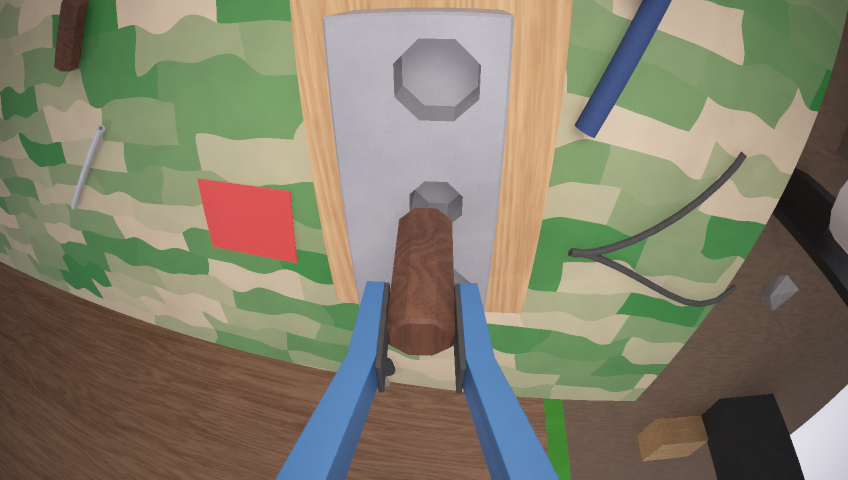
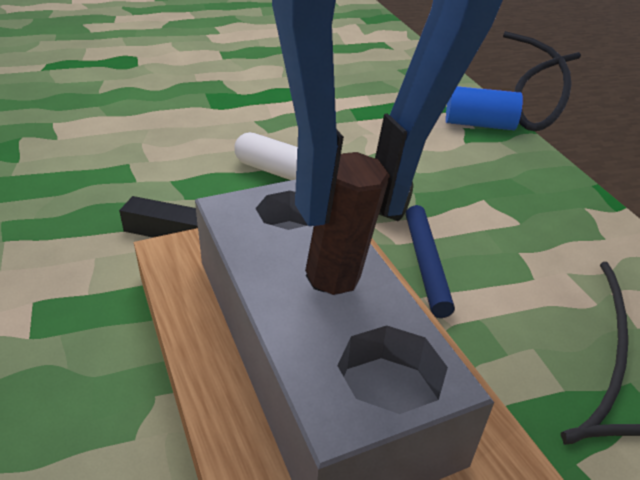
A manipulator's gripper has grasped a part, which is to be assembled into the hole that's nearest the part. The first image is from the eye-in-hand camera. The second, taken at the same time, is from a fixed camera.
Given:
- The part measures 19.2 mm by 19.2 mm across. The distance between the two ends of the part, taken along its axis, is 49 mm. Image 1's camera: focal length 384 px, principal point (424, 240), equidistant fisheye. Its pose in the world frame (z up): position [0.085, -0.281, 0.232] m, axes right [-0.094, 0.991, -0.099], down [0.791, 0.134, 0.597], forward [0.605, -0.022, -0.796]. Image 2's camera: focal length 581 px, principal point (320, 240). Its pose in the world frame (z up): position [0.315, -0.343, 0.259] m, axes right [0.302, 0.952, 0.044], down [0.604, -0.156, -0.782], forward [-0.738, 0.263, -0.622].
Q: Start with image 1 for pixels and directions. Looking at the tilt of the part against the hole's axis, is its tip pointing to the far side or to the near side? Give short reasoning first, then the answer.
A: If it were straight, the part would be seen about 35° from end-on
It's seen about 41° from end-on
Its tail end leans 41 - 35 = 6° to the far side, so its tip points to the near side
So: Near side

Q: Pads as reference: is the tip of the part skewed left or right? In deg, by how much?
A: Right, 1 deg

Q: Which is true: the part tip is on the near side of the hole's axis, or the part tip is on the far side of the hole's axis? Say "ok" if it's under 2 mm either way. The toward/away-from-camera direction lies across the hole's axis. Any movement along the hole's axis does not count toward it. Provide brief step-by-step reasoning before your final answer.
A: Image 1: tip at (425, 226), hole at (435, 205)
Image 2: tip at (332, 275), hole at (333, 276)
Let g be the gap along the axis, d the offset away from image 1's camera, and s the offset to the right in image 1
s ≈ -2.5 mm
In image 1 it looks 8.4 mm out along the axis: 0.53 g + 0.85 d + 0.01 s = 8.4
In image 2 it looks 0.1 mm out along the axis: 0.74 g - 0.63 d + 0.23 s = 0.1
Solving: g = 6.1 mm, d = 6.1 mm
So: Far side
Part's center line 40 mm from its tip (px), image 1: (421, 315)
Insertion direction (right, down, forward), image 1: [0.10, -0.60, 0.80]
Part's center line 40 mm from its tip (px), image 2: (352, 191)
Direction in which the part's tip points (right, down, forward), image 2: [-0.15, 0.72, 0.67]
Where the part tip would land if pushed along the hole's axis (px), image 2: (331, 287)
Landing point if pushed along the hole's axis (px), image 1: (427, 217)

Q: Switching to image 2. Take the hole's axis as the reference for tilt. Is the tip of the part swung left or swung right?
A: It's swung left.
